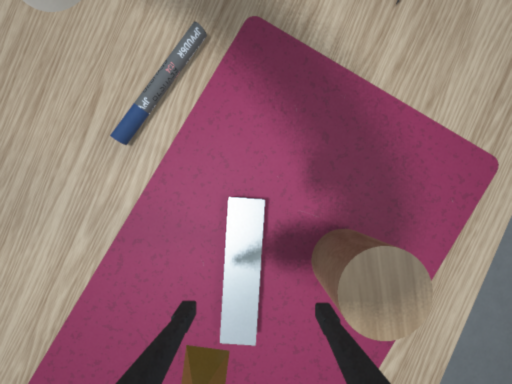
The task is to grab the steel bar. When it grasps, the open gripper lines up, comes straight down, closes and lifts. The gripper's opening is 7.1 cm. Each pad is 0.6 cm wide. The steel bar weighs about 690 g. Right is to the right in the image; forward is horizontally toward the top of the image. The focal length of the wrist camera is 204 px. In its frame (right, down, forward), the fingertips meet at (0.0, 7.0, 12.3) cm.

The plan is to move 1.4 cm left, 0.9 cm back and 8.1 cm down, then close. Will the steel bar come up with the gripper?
Yes

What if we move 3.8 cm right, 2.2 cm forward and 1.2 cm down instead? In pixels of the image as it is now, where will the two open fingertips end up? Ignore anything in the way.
(258, 265) and (366, 266)

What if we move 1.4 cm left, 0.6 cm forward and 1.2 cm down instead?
(180, 289) and (288, 291)

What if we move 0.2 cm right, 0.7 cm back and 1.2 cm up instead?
(194, 334) and (324, 336)

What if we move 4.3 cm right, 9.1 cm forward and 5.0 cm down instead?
(265, 167) and (349, 168)

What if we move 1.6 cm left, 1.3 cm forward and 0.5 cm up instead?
(167, 289) and (290, 291)

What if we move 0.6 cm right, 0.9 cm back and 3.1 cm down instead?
(217, 297) and (311, 298)

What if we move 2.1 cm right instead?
(230, 308) and (349, 309)

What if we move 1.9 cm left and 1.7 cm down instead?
(176, 293) and (279, 295)
